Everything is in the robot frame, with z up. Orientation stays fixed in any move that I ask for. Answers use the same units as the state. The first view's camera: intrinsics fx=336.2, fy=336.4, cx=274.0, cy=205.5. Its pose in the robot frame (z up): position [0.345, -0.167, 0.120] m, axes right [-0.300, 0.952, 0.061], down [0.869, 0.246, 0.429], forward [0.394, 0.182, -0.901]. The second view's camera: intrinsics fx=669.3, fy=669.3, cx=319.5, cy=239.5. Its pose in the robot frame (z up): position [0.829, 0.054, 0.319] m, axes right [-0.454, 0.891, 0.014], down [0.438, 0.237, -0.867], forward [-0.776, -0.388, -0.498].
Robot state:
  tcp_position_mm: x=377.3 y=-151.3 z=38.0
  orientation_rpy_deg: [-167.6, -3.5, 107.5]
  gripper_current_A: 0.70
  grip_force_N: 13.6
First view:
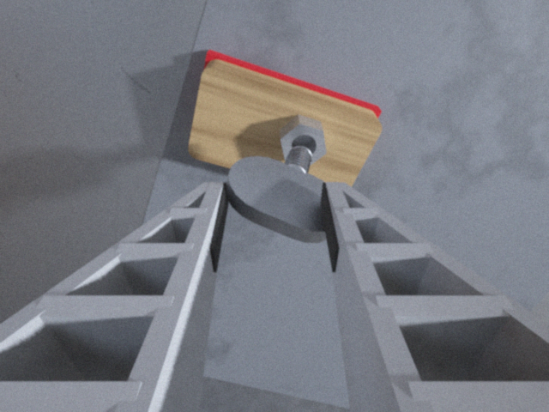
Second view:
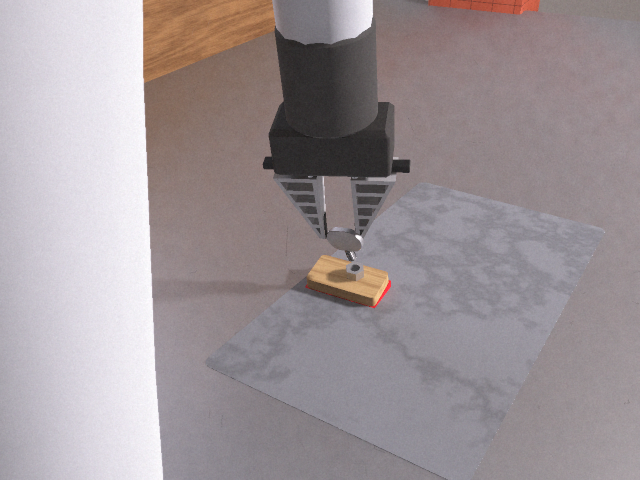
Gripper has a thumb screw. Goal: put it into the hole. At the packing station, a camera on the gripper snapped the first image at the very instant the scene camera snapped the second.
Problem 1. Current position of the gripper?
x=377.3 y=-151.3 z=38.0

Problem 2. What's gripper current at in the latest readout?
0.70 A
